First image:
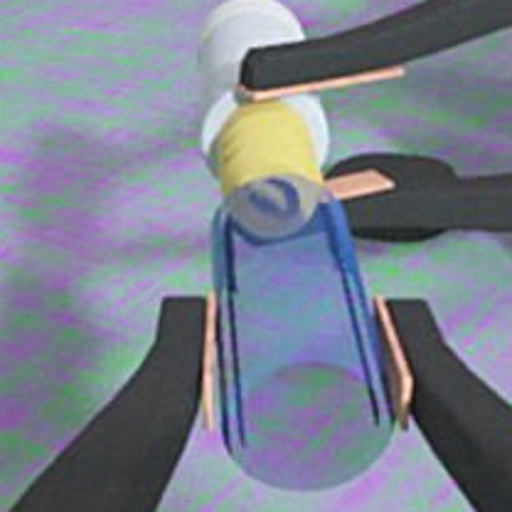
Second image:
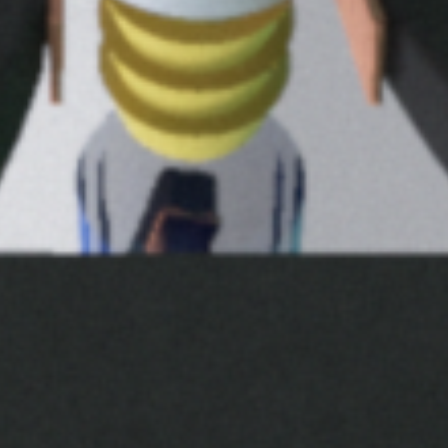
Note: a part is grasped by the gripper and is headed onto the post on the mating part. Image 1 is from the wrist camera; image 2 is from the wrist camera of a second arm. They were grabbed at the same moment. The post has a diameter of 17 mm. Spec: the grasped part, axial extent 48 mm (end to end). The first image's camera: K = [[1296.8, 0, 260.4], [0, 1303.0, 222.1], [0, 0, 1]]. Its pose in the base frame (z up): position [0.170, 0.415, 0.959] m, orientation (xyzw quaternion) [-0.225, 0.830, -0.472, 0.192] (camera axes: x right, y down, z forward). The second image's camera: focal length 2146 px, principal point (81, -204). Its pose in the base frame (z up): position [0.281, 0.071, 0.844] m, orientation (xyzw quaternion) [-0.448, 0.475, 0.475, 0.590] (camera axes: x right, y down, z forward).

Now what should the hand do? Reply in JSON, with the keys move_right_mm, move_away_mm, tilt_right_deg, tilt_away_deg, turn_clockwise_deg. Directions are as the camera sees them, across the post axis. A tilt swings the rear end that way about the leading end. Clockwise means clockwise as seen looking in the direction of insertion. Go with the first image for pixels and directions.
{"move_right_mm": 0.0, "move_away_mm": -0.1, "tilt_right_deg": 0, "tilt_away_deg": -1, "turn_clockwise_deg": 0}
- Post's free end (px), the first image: (273, 202)
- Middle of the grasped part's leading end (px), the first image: (278, 235)
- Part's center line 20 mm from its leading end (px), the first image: (289, 301)
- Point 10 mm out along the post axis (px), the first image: (278, 229)
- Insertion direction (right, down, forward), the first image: [-0.06, -0.44, 0.89]
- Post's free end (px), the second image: (192, 99)
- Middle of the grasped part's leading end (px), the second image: (190, 176)
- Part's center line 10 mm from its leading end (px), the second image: (189, 238)
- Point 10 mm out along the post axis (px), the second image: (189, 165)
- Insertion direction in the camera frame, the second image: [-0.01, -0.71, -0.70]
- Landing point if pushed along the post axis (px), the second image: (193, 99)
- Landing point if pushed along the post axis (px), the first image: (273, 202)
